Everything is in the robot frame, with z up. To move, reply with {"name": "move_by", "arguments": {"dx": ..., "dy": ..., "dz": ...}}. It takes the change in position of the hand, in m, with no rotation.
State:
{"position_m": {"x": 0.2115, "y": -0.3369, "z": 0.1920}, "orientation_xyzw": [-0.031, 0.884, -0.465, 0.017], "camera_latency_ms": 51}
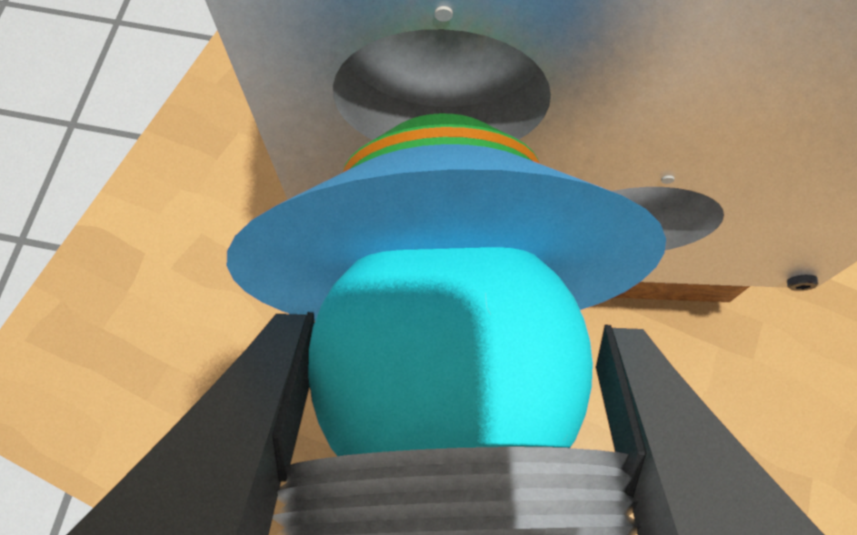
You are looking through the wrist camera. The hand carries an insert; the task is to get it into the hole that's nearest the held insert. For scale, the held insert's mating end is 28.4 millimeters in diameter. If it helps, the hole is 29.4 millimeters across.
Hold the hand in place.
{"name": "move_by", "arguments": {"dx": 0.0000, "dy": 0.0000, "dz": 0.0000}}
